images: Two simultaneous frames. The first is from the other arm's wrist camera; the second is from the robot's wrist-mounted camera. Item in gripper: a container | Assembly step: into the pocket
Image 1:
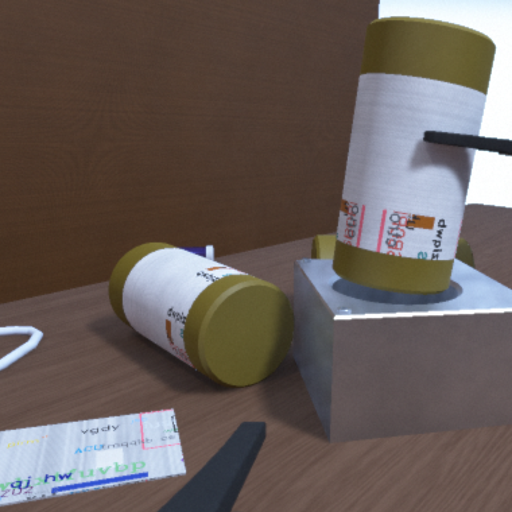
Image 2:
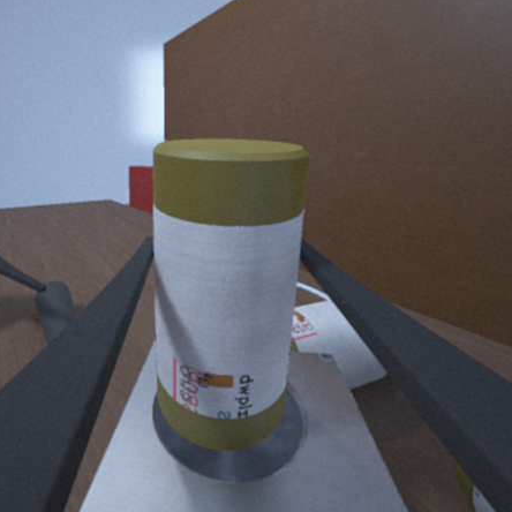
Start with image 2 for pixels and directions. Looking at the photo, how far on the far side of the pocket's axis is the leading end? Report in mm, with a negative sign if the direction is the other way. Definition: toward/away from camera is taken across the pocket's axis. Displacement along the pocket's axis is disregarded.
4

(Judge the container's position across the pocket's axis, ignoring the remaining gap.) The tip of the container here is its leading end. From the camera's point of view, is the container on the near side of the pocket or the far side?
The far side.

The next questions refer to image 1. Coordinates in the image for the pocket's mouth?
(395, 284)

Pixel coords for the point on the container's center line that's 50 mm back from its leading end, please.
(408, 172)

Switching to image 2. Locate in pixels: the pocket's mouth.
(228, 403)

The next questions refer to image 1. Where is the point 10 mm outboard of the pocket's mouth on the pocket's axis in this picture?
(396, 264)

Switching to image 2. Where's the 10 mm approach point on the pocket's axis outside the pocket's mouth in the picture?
(228, 381)

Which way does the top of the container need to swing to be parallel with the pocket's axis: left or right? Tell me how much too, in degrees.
left, 1°

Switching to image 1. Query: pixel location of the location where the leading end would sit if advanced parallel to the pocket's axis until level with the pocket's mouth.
(389, 286)

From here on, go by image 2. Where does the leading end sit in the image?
(220, 387)

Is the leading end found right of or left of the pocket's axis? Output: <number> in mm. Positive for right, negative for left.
-4

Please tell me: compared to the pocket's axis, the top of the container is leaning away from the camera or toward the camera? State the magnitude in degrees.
toward, 7°

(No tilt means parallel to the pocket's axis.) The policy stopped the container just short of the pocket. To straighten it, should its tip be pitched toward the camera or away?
Its tip should be pitched toward the camera.

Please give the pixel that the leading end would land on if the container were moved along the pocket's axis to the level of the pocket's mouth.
(220, 394)

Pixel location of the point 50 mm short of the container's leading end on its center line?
(223, 286)

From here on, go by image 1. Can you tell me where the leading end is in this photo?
(389, 280)

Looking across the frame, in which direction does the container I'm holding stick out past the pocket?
To the left.

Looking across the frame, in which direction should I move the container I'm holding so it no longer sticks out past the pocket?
To the right.

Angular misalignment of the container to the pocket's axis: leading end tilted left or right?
left

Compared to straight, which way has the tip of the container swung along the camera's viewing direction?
Toward the camera

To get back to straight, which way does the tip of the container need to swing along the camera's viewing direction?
Away from the camera
